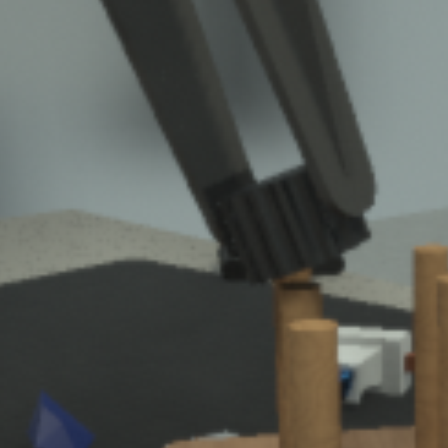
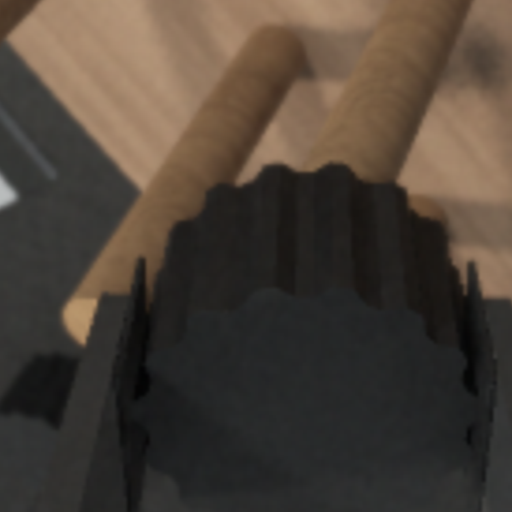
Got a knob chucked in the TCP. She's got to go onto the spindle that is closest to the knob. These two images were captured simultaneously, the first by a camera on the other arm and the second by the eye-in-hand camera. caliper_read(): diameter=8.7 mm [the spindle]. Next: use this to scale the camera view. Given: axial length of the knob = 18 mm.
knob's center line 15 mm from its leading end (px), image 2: (307, 401)

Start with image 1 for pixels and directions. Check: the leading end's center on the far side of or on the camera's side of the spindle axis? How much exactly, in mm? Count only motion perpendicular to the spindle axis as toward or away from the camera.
far side, 3 mm

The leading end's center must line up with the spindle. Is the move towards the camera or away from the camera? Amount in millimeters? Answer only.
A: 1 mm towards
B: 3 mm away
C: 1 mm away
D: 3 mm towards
D
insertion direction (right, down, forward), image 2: [0.30, -0.47, 0.83]
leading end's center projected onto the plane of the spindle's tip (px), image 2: (324, 257)
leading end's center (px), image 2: (308, 291)
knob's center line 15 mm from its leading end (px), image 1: (282, 190)
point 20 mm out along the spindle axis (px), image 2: (246, 387)
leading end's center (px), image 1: (309, 259)
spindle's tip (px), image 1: (300, 285)
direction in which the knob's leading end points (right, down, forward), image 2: [-0.01, -0.36, 0.93]

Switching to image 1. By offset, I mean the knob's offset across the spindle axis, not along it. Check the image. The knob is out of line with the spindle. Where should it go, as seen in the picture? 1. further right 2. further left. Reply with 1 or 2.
2

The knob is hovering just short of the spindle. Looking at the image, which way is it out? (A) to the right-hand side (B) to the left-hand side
A
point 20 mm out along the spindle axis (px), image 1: (296, 186)
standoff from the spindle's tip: 5 mm

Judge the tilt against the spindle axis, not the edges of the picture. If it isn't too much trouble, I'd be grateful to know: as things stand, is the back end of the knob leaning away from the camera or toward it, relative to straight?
Away

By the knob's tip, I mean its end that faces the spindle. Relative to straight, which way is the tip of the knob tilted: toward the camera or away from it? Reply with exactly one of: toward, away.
toward
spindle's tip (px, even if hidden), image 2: (324, 228)
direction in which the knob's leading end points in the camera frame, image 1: [0.36, 0.91, 0.19]
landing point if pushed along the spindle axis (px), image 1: (310, 282)

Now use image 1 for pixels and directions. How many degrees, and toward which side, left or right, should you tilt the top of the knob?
19.4 degrees, right

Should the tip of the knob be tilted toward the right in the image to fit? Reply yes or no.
no

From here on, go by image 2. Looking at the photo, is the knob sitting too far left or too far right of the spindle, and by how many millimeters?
Too far right, 1 mm

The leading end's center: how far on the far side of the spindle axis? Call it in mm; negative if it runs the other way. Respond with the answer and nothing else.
3

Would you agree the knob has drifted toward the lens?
No
